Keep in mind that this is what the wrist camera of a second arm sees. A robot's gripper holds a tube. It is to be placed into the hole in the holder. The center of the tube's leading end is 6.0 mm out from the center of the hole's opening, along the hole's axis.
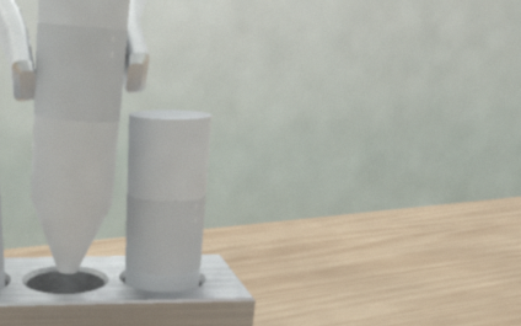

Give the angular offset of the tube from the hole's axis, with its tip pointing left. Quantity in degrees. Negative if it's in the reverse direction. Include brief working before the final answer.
Tip at [67, 270]
50 mm back along its center line: [76, 129]
If it were straight, that would be at [65, 128]
The difference has a component of 11.0 px right
At about 2.95 px/mm, that's 11.0 / 2.95 = 3.7 mm
Its top leans asin(3.7 / 50) = 4° that way, so its tip points left
Answer: 4
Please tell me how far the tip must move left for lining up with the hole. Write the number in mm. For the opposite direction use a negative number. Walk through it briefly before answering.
Tip at [67, 270], hole at [65, 279]
Gap along the axis ≈ 6.0 mm
Pushed straight in, it lands at [67, 285]
Its miss has a component of 2.1 px right
Scale that way ≈ 2.63 px/mm
Offset = 2.1 / 2.63 = 0.8 mm
Answer: 0.8
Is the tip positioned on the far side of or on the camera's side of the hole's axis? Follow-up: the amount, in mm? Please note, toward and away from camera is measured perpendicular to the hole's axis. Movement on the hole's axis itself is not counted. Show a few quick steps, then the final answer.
Tip at [67, 270], hole at [65, 279]
Gap along the axis ≈ 6.0 mm
Pushed straight in, it lands at [67, 285]
Its miss has a component of 6.9 px towards the camera
Scale that way ≈ 0.87 px/mm
Offset = 6.9 / 0.87 = 7.9 mm
Answer: 7.9 mm to the camera's side
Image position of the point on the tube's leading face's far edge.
[67, 267]
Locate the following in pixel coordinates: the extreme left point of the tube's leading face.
[57, 270]
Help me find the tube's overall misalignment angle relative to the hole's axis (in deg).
4
